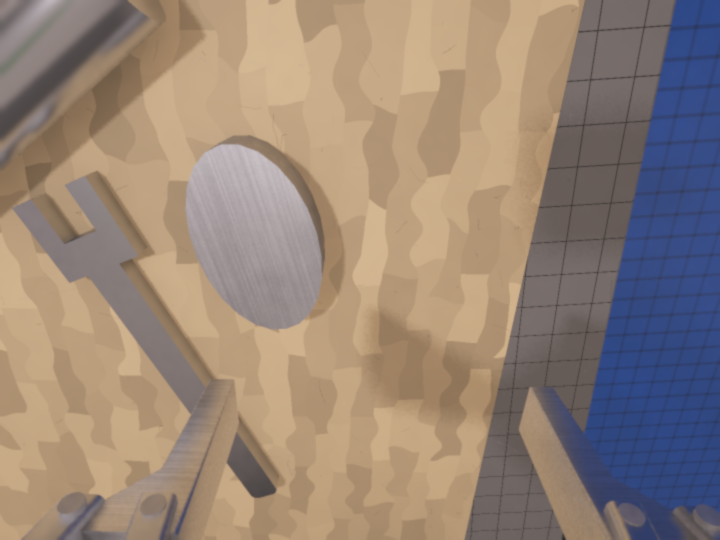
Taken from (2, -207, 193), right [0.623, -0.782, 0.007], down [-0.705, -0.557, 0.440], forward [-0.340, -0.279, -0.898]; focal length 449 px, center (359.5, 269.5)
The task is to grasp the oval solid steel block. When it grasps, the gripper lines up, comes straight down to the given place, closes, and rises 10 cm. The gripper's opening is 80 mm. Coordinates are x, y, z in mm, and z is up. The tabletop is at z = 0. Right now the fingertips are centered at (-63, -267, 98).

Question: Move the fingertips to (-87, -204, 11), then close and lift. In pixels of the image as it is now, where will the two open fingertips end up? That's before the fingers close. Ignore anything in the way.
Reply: (129, 223) and (316, 230)

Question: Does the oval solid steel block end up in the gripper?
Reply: No.

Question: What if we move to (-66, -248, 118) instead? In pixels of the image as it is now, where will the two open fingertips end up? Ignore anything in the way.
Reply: (135, 432) and (487, 440)

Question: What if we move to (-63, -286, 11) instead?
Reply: (317, 289) and (489, 294)
